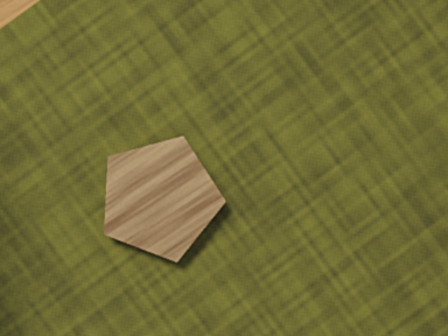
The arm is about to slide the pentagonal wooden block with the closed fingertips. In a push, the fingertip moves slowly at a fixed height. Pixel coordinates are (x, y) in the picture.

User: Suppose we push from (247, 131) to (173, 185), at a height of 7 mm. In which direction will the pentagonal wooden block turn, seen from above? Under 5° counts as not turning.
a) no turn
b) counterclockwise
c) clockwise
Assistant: a

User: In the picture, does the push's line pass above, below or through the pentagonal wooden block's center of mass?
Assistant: Through it

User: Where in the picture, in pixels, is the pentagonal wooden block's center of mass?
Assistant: (159, 198)

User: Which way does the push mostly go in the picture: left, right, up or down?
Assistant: left
